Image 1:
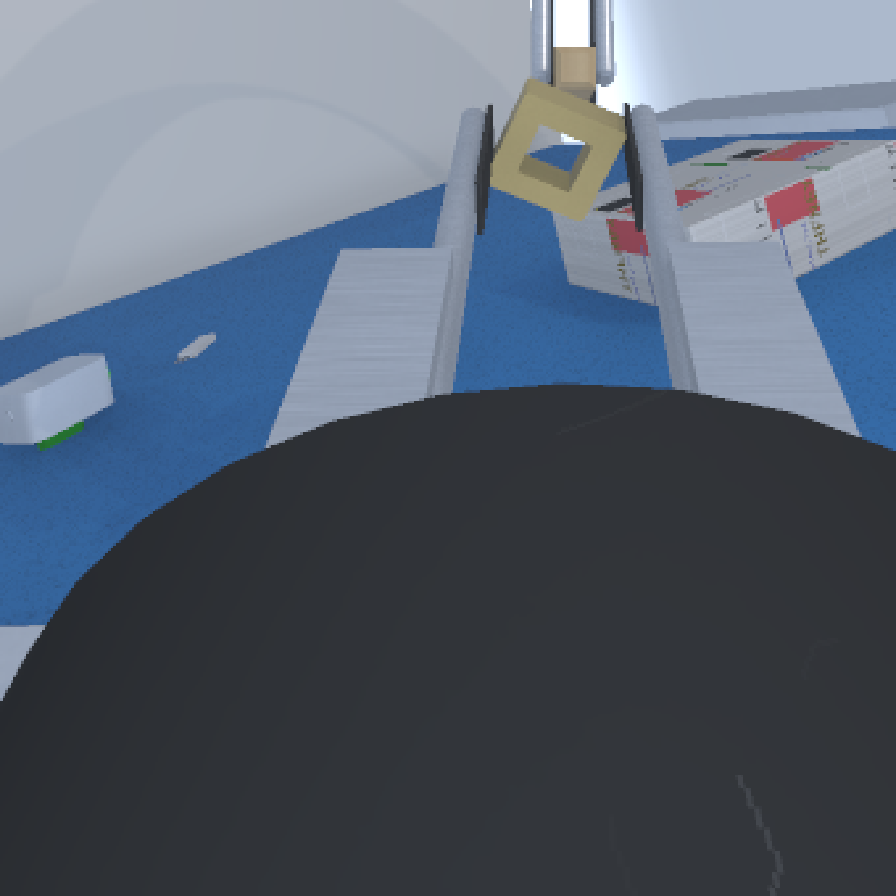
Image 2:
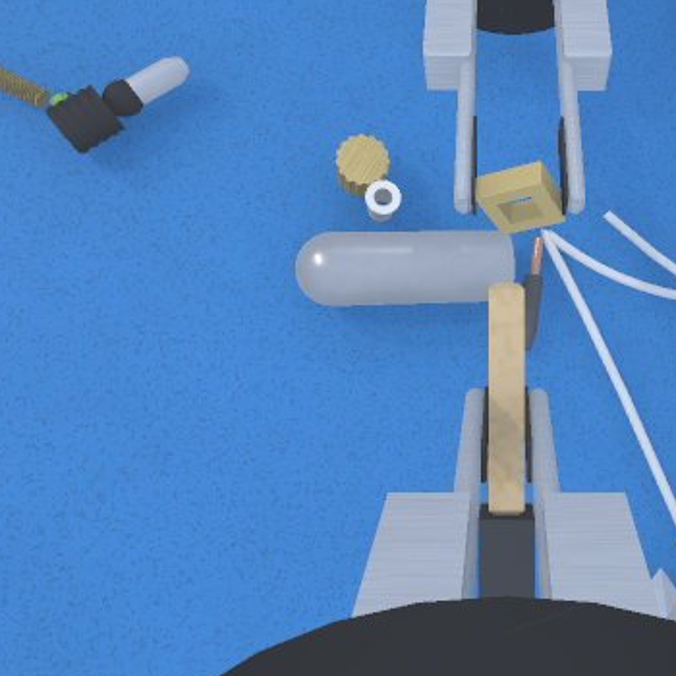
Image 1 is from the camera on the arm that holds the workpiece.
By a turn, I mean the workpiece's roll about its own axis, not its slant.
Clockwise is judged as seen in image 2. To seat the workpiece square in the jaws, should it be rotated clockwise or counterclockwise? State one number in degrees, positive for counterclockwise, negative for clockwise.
-25
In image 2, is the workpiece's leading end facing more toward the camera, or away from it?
toward
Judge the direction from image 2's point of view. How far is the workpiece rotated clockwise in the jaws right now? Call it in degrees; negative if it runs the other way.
-25
